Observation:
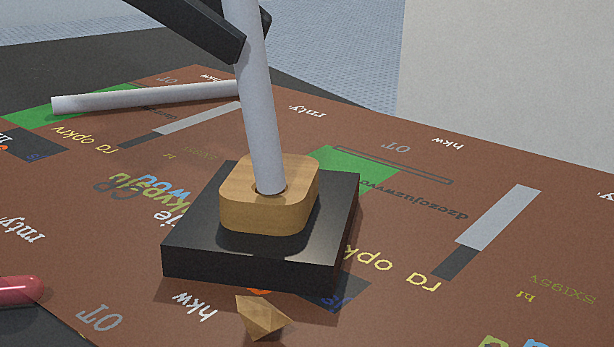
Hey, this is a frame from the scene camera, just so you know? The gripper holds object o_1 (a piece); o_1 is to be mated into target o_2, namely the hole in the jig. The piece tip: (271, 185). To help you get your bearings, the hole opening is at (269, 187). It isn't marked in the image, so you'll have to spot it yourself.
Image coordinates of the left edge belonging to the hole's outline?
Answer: (254, 187)
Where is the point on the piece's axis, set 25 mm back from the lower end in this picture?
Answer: (262, 133)
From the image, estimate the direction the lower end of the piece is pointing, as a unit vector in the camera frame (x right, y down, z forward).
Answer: [0.10, 0.80, 0.59]
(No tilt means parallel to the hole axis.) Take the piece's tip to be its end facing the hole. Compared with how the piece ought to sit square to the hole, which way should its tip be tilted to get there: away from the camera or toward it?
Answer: Toward it
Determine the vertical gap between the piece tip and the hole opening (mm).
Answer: 4
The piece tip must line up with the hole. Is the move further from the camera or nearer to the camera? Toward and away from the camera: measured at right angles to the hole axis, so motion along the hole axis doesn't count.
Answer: further
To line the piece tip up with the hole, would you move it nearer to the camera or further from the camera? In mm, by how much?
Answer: 6 mm further
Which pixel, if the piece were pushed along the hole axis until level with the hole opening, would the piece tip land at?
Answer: (271, 193)
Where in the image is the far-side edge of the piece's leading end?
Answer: (271, 176)
